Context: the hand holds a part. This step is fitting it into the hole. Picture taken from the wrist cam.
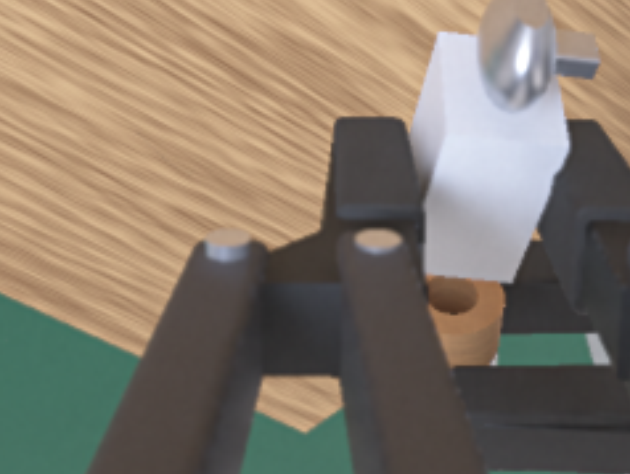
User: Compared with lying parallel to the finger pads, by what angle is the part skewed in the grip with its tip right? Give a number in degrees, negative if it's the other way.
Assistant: -7.7
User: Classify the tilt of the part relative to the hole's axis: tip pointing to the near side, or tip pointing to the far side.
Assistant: Far side
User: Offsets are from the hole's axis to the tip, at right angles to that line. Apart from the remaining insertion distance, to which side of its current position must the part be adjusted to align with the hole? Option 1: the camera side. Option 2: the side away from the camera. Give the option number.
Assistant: 2
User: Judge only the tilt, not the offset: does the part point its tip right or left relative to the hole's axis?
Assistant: Left
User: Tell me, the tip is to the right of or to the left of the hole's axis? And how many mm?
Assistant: 2.0 mm left
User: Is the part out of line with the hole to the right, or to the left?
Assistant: left
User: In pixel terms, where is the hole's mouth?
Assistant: (451, 294)
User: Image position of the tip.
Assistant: (440, 260)
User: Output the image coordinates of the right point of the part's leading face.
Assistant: (458, 264)
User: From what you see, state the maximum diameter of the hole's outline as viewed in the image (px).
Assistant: 55
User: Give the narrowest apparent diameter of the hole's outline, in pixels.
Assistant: 40
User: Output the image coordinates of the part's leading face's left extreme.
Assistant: (422, 256)
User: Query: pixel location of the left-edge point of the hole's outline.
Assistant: (424, 290)
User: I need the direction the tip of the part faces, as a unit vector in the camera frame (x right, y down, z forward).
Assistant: [-0.14, 0.72, 0.68]
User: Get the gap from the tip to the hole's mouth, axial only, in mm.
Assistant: 9.7
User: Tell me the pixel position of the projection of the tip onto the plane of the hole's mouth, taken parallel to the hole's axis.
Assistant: (436, 307)
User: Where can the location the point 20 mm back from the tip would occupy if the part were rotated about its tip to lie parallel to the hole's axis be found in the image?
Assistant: (449, 154)
